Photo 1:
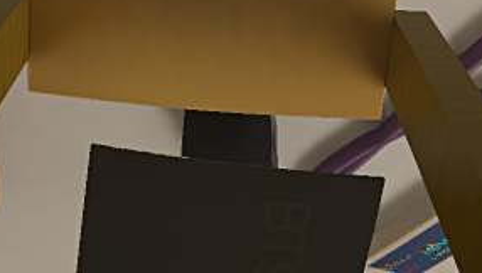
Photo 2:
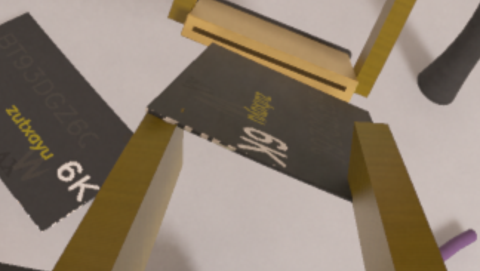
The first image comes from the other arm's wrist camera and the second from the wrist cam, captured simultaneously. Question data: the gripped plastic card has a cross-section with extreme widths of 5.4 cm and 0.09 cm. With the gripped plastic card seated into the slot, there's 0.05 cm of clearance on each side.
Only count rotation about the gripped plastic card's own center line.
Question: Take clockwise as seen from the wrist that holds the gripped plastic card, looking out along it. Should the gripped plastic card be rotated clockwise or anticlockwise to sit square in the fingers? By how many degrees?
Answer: anticlockwise, 20°
